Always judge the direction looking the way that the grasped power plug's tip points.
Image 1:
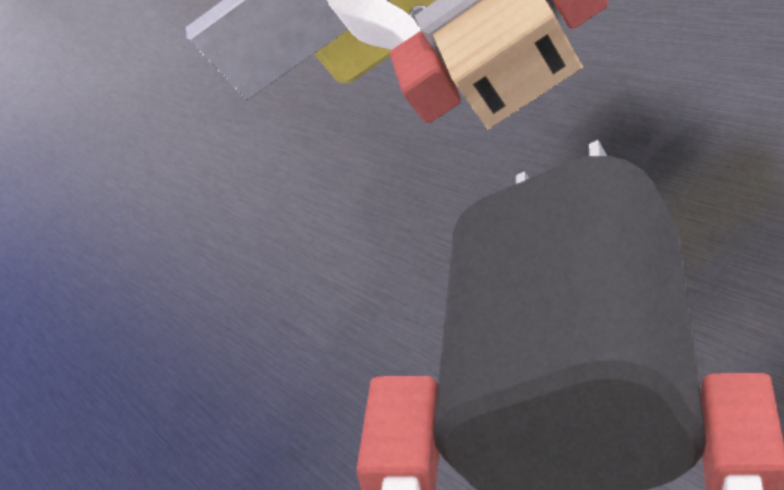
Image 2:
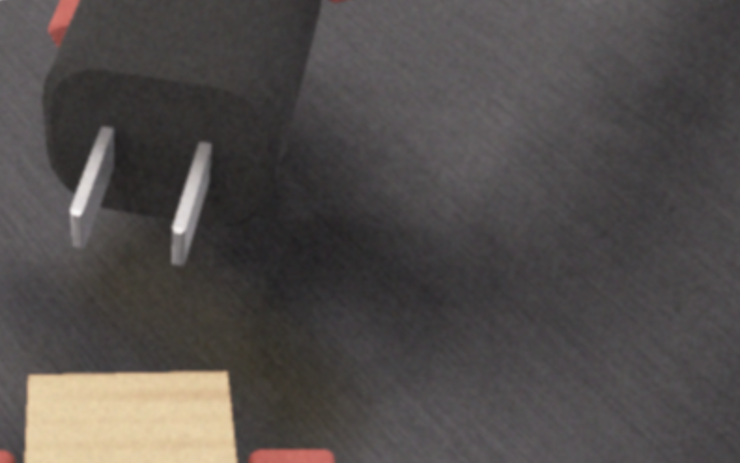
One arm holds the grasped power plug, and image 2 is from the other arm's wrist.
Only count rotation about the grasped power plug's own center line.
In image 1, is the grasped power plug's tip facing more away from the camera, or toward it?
Away

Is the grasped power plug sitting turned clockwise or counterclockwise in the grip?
Counterclockwise
